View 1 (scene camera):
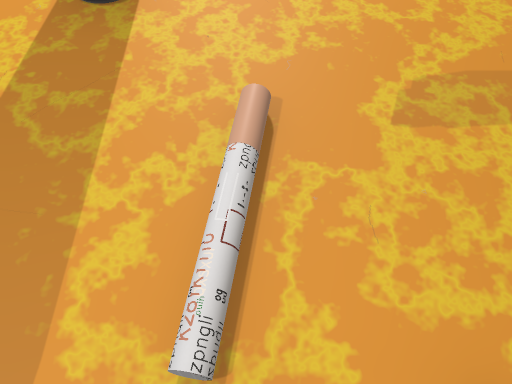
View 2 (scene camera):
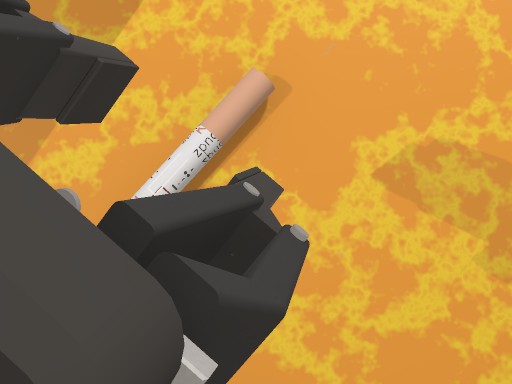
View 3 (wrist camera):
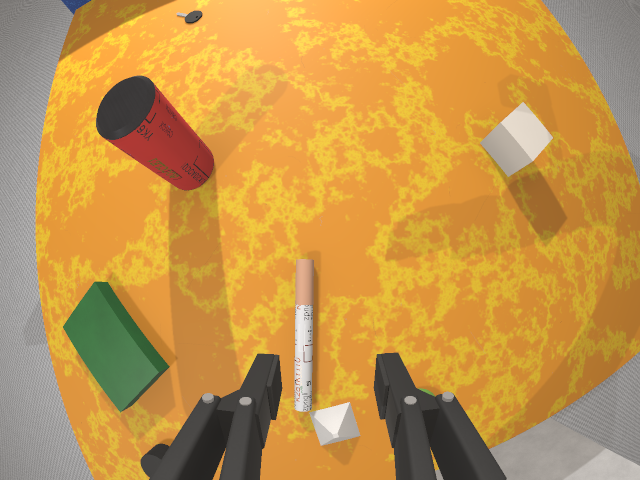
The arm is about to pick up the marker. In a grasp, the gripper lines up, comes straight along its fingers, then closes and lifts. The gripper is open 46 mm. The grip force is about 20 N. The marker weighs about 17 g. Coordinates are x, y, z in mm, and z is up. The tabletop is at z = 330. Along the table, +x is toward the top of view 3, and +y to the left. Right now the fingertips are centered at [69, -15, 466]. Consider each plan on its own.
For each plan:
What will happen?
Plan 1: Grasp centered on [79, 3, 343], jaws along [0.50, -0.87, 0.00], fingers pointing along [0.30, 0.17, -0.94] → It slips out of the fingers as they lift.
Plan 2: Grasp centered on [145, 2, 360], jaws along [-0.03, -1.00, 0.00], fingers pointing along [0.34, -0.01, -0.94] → The fingers miss it, and close on air.
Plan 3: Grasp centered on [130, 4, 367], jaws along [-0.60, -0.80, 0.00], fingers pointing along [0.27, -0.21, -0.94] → The fingers miss it, and close on air.
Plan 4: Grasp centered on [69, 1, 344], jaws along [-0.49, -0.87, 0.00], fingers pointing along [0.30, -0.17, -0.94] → It slips out of the fingers as they lift.
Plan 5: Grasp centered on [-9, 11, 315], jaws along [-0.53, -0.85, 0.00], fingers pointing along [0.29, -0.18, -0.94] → A finger hits the pyramid on the way in.
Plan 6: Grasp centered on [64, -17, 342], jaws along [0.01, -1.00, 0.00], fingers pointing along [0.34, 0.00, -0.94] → A finger hits the marker on the way in.
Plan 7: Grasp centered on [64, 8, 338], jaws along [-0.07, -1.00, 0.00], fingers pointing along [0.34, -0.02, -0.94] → It's held firmly, and lifts cleanly.
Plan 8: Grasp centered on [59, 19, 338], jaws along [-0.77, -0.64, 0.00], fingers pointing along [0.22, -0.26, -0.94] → A finger hits the marker on the way in.
